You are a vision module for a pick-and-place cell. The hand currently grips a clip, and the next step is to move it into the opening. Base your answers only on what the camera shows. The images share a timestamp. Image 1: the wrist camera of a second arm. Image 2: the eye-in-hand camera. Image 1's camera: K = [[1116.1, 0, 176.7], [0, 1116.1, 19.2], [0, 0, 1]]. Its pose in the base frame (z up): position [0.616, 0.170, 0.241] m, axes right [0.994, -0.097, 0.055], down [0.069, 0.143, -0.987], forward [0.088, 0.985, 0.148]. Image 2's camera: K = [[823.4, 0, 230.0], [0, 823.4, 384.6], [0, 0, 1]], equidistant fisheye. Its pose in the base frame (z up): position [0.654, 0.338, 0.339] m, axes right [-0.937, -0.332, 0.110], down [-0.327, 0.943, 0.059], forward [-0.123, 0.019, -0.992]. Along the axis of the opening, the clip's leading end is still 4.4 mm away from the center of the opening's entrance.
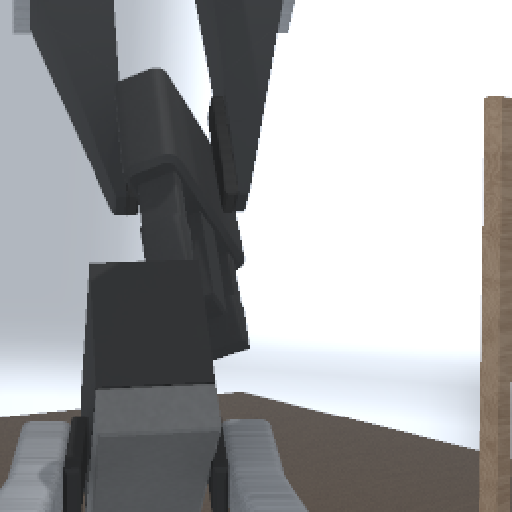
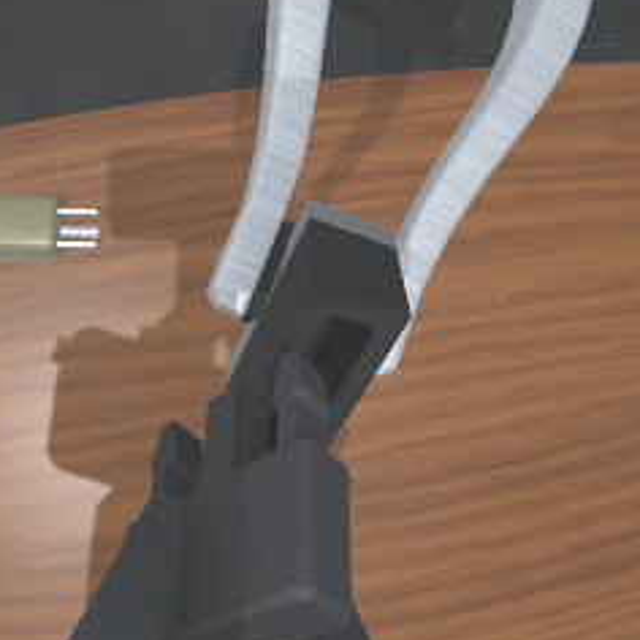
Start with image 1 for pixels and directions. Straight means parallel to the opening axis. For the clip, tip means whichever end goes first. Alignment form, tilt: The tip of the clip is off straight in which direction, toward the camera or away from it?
The tip is off straight by 4° toward the camera.

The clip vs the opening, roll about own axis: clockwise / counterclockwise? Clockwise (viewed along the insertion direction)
Clockwise

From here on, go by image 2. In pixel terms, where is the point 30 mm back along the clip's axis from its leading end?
[224, 584]

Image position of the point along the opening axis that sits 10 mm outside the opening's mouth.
[312, 441]

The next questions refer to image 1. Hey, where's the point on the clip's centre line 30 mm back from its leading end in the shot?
[178, 166]

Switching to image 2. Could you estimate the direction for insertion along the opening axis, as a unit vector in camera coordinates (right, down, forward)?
[0.04, -0.66, 0.75]

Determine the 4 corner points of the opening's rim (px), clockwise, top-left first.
[328, 311], [377, 328], [294, 463], [250, 450]

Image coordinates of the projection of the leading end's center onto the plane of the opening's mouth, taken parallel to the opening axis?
[239, 382]

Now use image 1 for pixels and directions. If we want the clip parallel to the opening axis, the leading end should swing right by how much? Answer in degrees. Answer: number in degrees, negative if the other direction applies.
-1

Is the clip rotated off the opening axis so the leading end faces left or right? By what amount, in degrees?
Right, 1°

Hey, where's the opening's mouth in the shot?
[135, 334]

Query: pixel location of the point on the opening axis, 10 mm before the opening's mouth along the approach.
[130, 275]

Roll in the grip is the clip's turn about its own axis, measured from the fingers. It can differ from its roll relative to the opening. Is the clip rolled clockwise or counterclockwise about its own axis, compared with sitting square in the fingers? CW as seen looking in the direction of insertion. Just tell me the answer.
Clockwise

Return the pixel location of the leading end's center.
[200, 312]

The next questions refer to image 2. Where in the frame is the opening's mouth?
[309, 393]

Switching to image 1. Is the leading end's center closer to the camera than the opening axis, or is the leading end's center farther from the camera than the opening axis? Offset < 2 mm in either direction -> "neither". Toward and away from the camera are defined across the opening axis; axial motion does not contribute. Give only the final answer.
Farther

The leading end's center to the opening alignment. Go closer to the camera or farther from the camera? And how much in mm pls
Closer, 3.5 mm

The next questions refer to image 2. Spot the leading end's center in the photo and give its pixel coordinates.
[238, 403]

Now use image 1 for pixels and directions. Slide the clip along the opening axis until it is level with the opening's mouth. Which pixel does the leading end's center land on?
[204, 338]
